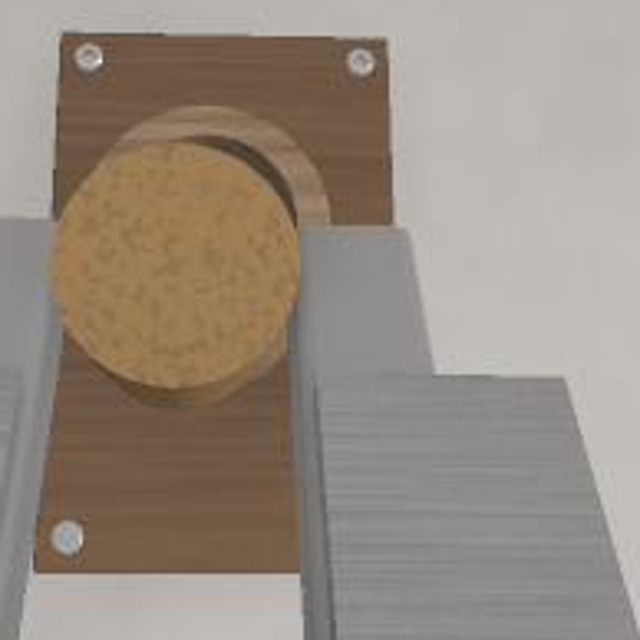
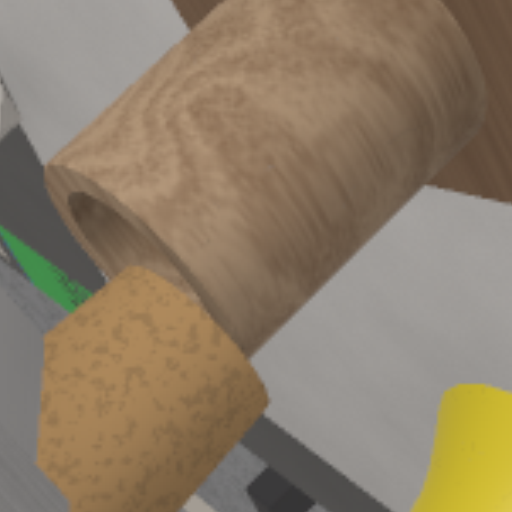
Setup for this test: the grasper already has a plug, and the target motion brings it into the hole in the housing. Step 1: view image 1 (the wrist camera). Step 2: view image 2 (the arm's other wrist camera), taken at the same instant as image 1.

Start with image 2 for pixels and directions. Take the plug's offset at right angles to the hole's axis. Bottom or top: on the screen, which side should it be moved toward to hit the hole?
top
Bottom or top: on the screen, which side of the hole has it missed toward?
bottom
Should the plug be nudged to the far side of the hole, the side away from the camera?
Yes
